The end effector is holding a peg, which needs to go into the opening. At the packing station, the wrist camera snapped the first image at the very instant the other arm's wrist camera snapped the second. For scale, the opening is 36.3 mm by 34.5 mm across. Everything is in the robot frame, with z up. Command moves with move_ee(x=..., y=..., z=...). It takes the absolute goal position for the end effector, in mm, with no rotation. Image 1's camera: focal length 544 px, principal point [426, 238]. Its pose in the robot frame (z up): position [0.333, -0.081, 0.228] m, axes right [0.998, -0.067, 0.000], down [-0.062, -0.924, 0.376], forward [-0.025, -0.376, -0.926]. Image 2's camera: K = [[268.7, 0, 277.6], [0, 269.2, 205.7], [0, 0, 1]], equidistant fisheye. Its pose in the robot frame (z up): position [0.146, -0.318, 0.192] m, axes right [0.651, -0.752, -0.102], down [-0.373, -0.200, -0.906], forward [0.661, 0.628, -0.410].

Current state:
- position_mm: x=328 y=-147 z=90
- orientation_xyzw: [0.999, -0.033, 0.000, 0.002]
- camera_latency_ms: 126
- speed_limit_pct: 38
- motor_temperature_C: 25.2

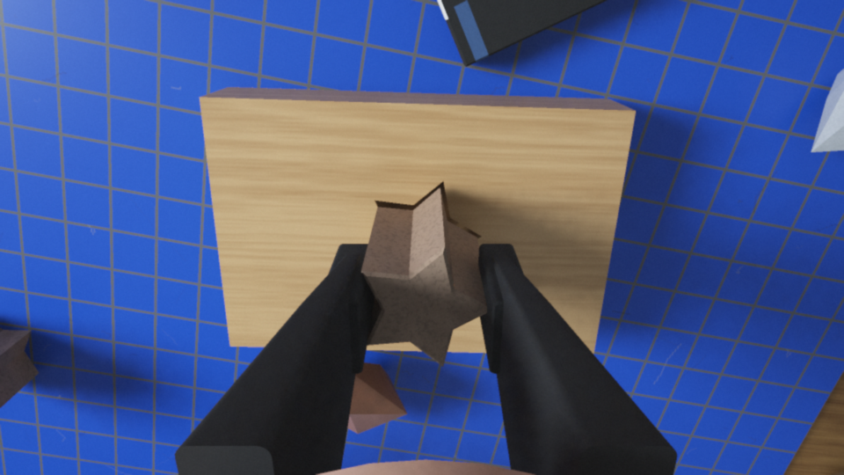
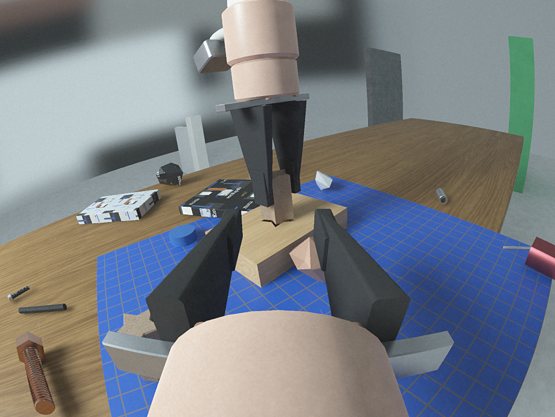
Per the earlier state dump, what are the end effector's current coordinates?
x=328 y=-147 z=90
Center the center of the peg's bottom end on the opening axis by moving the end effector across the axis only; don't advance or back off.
move_ee(x=328, y=-147, z=90)
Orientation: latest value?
[0.999, -0.033, 0.000, 0.002]
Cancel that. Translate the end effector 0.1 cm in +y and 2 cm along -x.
move_ee(x=308, y=-146, z=90)
